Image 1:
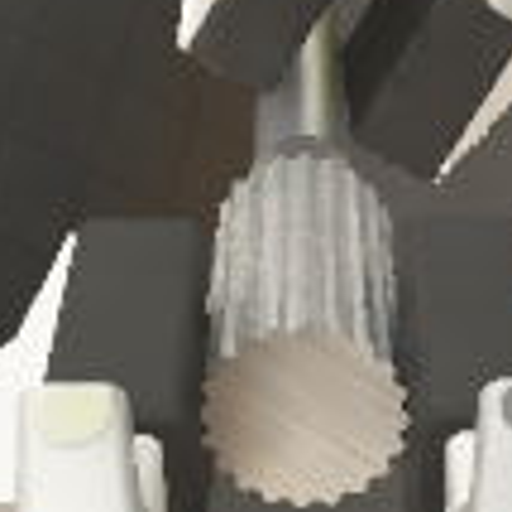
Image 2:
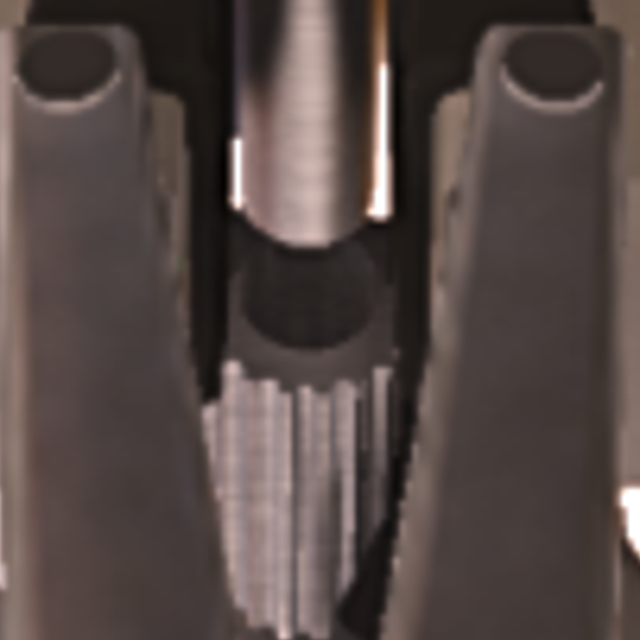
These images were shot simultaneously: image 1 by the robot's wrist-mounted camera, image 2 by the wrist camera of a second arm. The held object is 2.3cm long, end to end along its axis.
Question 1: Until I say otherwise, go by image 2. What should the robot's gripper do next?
It's lined up and straight, so push it straight on.
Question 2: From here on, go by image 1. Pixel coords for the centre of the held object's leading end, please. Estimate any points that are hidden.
(303, 232)
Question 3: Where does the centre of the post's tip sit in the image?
(301, 178)
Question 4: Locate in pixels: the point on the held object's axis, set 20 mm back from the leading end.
(303, 391)
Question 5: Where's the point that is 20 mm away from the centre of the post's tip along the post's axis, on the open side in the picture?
(304, 315)
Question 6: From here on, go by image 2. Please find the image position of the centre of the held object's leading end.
(307, 285)
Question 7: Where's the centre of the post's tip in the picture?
(308, 183)
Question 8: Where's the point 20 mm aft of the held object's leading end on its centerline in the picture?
(305, 499)
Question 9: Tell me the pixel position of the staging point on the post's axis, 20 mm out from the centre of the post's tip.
(307, 410)
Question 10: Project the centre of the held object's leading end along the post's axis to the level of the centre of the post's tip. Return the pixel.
(308, 183)
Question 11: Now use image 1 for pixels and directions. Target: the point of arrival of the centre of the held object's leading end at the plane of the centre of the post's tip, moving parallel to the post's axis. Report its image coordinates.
(302, 178)
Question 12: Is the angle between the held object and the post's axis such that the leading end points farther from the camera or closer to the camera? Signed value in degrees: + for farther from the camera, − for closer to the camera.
-0.2
